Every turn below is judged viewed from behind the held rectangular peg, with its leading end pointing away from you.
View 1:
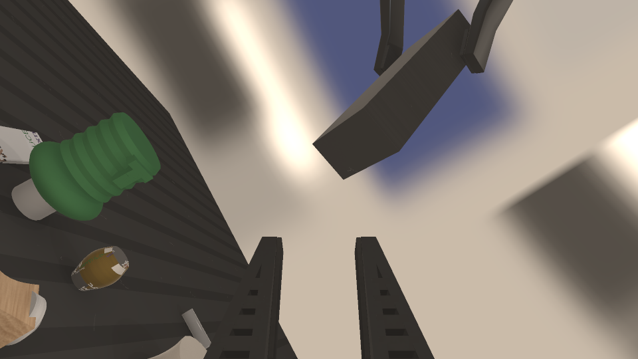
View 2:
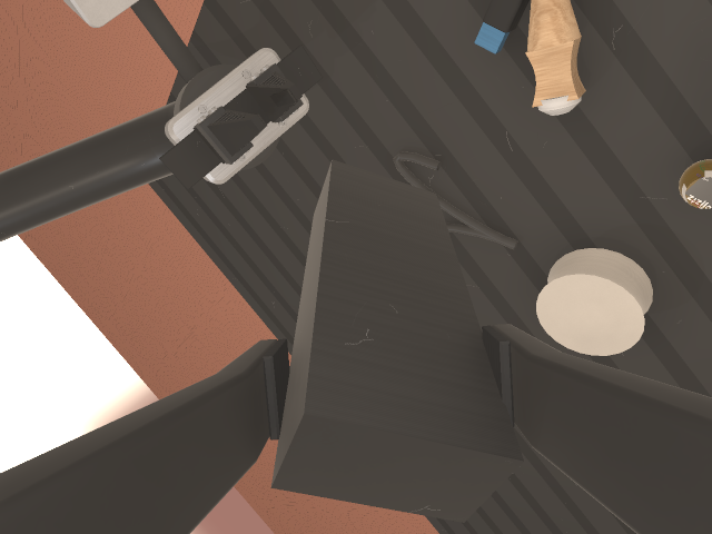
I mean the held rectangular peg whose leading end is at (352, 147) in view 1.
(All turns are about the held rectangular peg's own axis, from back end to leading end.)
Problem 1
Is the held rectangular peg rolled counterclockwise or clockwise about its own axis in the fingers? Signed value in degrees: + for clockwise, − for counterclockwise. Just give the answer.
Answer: 24.2
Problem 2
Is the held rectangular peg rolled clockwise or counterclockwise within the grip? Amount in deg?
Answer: 24.2 degrees clockwise
